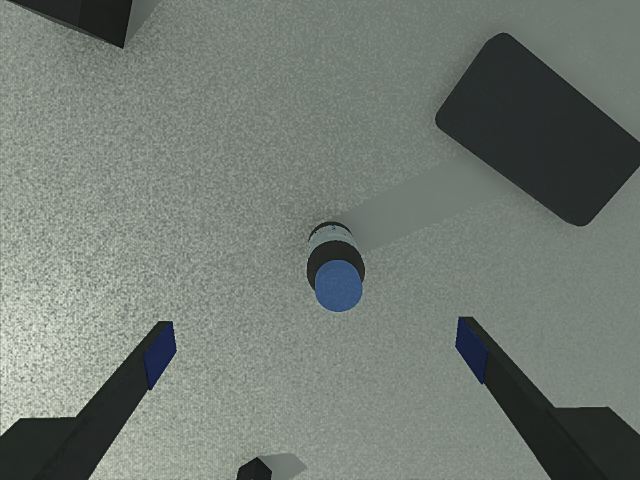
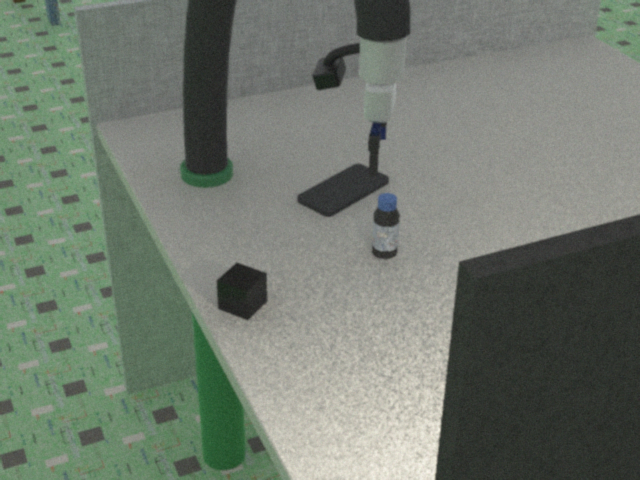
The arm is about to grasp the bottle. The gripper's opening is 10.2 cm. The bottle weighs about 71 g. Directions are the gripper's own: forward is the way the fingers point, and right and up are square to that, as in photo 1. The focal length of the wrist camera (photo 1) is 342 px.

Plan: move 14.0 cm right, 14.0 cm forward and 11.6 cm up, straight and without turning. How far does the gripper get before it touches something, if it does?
All the way

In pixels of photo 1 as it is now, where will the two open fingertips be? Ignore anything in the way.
(446, 64) and (598, 64)

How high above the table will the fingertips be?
3.1 cm
